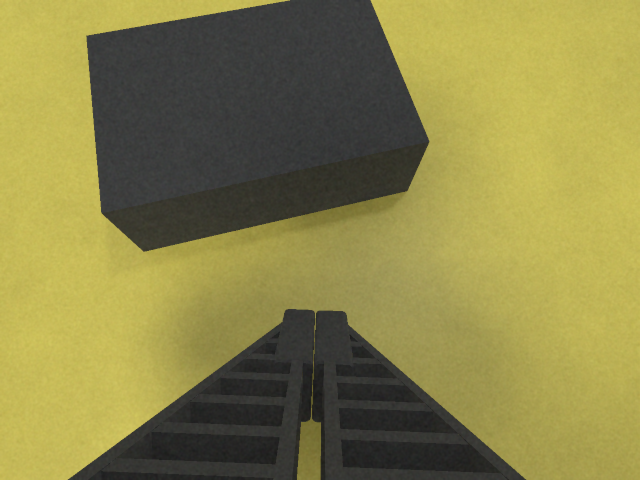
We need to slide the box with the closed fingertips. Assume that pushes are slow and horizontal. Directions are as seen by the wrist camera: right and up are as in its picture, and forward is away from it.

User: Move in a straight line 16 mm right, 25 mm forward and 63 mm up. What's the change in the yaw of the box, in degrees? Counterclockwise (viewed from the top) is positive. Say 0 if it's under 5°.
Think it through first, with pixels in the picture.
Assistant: The push goes from (314, 334) to (360, 140).
In the picture, it goes mostly up.
The center of mass is at (256, 117). Projected to the push's height, it's at (257, 126).
The push's line passes right of the center of mass.
Pushing up, right of the center of mass, turns it counterclockwise.
Answer: 26

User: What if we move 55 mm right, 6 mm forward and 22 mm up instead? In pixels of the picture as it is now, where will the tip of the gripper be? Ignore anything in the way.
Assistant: (492, 258)

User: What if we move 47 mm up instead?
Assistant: (314, 174)
